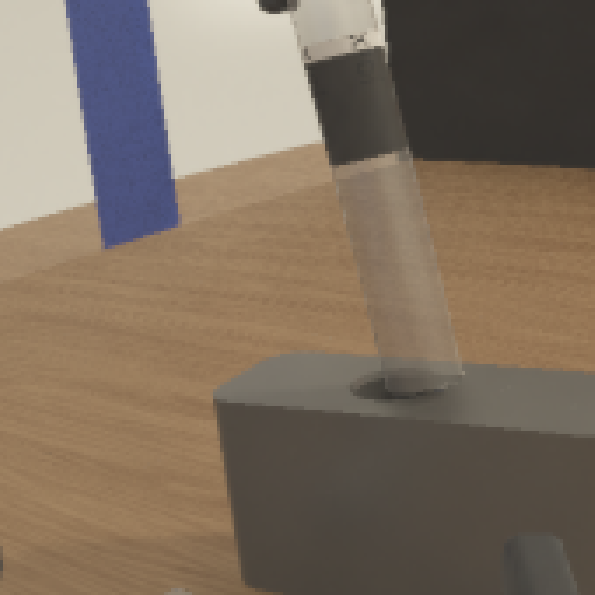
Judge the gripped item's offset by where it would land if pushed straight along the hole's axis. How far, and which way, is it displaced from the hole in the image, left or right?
7 mm right
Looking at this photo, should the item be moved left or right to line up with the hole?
It should be moved left.
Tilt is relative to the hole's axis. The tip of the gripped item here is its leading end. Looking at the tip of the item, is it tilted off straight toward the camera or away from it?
Toward
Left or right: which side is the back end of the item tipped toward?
Left
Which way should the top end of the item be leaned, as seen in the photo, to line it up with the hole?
Right
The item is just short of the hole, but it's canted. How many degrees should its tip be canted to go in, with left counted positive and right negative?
+8°
